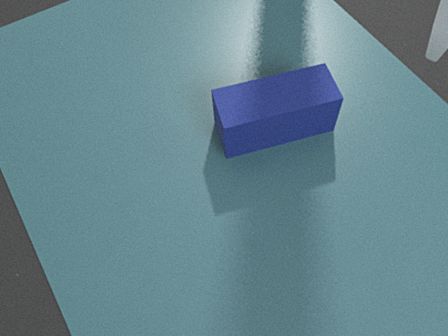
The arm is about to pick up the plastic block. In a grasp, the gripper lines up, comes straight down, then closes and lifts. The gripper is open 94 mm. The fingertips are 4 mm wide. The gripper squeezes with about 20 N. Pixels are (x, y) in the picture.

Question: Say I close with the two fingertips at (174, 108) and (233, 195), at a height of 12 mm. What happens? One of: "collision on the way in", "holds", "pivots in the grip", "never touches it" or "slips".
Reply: never touches it
